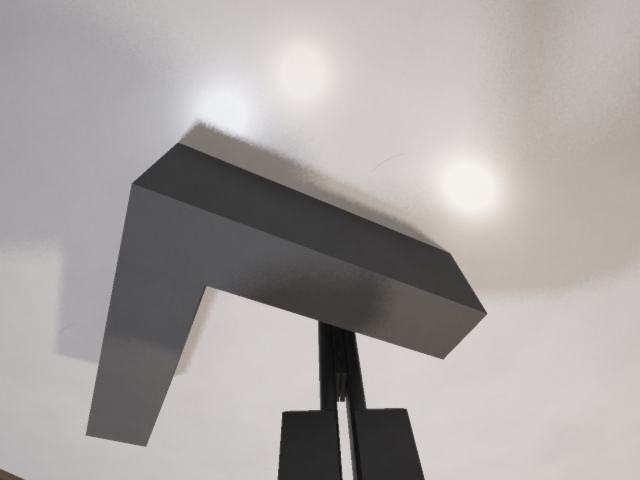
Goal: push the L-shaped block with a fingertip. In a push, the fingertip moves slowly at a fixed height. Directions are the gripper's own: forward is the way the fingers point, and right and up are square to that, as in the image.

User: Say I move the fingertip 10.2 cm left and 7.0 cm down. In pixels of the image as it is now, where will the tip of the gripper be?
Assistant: (131, 425)

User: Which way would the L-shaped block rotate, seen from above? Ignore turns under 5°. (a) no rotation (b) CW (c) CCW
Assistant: a
